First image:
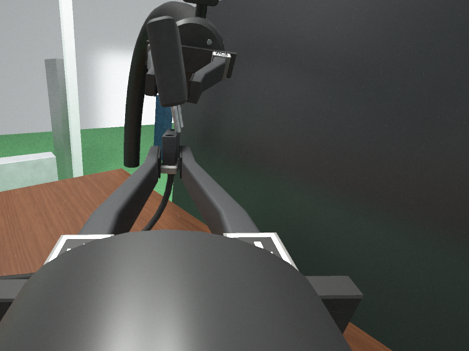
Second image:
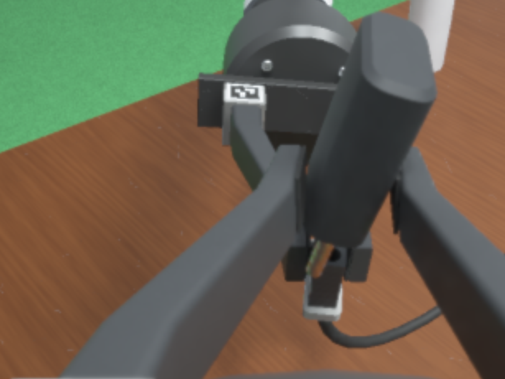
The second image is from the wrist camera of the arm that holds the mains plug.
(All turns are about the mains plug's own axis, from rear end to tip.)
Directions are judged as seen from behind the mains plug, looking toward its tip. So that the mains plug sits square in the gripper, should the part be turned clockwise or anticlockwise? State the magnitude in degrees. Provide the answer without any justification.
0 degrees
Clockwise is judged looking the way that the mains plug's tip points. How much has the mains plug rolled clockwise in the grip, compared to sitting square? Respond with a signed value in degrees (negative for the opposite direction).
0
